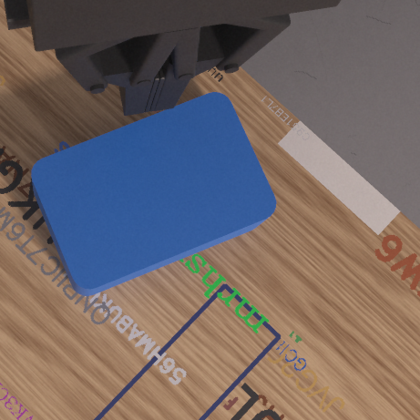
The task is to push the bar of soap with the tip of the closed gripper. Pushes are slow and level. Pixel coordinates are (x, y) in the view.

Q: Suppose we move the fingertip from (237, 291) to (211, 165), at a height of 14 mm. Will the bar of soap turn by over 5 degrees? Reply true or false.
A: true
